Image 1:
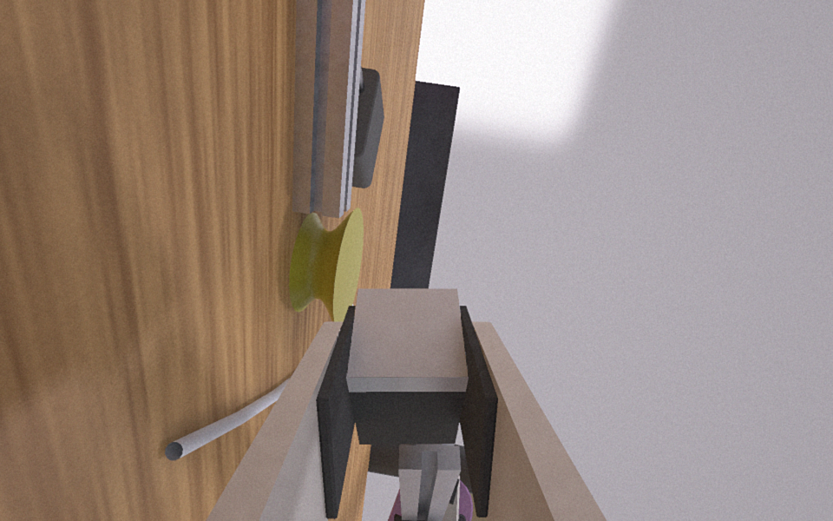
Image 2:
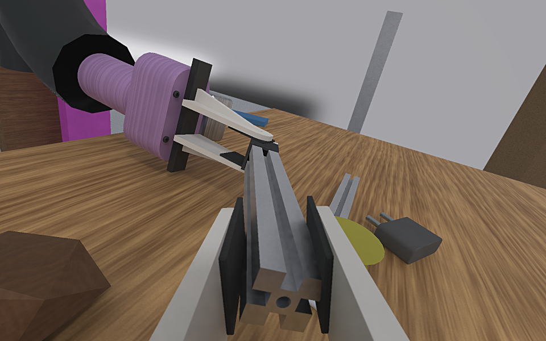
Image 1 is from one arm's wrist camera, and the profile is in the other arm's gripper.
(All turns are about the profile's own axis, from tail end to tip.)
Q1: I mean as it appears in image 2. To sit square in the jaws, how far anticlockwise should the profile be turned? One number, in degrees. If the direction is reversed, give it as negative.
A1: 20
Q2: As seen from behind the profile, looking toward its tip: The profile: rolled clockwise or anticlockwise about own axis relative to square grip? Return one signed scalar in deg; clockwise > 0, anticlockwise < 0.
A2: 20
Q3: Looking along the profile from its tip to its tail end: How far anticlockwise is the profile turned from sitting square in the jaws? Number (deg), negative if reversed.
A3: 20
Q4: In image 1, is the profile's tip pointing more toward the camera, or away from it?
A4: Toward
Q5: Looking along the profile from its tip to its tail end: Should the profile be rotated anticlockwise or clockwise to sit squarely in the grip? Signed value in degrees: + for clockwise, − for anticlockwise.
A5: 20
